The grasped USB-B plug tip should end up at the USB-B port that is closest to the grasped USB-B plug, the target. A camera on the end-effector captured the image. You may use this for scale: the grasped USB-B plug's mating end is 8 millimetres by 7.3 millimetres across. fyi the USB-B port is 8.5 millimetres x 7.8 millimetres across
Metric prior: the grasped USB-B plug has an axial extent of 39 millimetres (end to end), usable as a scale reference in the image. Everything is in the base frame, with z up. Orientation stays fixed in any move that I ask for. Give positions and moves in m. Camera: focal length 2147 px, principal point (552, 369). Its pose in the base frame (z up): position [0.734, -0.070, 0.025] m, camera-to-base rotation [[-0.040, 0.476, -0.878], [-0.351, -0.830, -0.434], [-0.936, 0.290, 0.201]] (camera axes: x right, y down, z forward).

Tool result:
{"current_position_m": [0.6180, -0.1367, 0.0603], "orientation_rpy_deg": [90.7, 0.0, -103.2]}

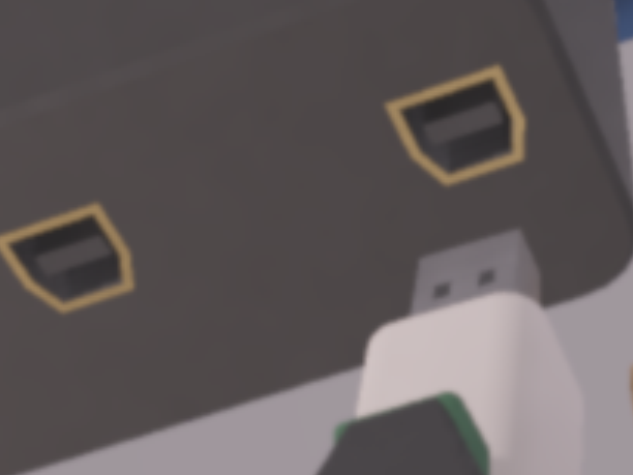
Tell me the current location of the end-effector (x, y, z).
[0.6180, -0.1367, 0.0603]

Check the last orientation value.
[90.7, 0.0, -103.2]

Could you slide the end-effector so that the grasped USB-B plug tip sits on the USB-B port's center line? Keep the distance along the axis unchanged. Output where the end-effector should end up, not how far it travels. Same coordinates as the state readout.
[0.6178, -0.1376, 0.0624]
